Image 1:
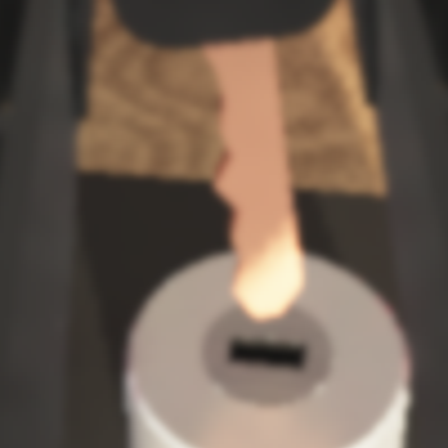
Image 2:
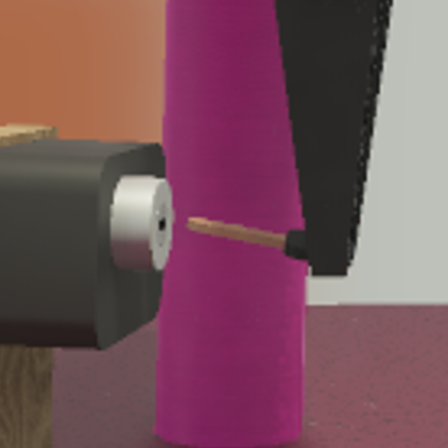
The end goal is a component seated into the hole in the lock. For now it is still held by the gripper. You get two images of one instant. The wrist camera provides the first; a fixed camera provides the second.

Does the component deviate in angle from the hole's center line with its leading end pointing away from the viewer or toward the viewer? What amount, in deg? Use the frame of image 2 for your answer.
9° toward
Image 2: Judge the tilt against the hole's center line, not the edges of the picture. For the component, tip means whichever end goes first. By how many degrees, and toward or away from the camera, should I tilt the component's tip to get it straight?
9 degrees, away from the camera.
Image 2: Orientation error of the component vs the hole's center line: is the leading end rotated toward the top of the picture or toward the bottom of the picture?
up
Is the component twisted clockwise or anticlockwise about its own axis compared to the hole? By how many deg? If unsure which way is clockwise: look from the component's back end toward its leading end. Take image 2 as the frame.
8° anticlockwise
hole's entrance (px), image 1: (267, 352)
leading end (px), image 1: (266, 305)
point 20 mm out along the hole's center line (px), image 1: (271, 203)
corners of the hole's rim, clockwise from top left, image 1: (230, 335), (307, 342), (305, 370), (227, 362)
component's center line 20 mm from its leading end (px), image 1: (243, 124)
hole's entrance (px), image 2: (162, 224)
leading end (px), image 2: (188, 222)
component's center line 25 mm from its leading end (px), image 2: (270, 238)
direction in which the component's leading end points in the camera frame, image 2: [-0.97, -0.20, -0.11]
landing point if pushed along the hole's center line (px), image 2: (162, 220)
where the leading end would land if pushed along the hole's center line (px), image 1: (264, 361)
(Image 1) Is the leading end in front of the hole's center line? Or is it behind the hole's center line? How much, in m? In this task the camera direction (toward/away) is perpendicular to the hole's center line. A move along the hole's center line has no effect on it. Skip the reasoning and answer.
0.0011 m in front
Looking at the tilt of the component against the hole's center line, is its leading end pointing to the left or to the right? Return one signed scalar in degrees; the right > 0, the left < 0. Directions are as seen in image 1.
+8
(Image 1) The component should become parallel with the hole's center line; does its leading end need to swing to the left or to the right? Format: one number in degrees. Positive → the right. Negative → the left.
-8
